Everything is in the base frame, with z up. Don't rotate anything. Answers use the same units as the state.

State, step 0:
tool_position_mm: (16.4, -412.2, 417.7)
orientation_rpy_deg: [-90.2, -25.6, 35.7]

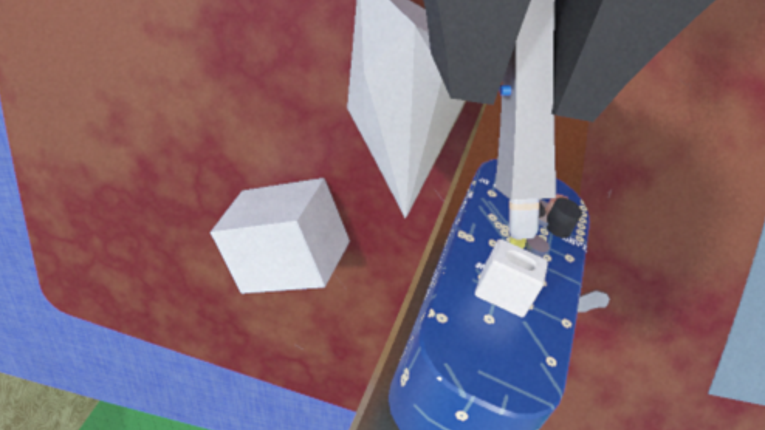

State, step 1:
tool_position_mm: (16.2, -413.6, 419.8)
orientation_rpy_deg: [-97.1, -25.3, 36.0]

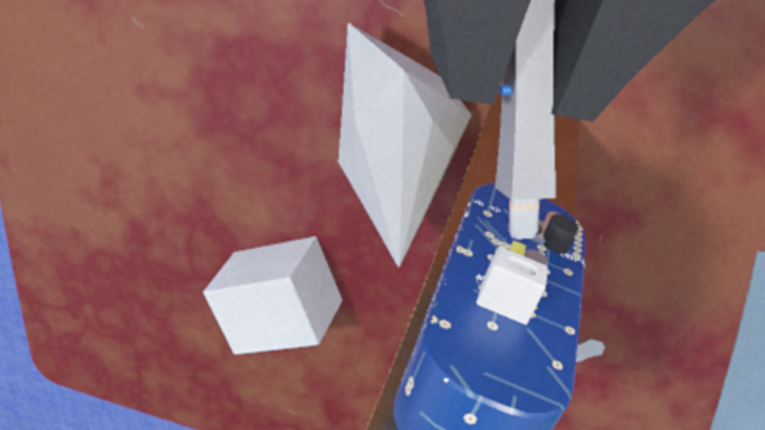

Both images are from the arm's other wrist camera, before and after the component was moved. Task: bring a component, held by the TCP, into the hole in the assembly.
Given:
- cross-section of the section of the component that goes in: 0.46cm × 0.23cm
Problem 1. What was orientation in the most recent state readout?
[-97.1, -25.3, 36.0]
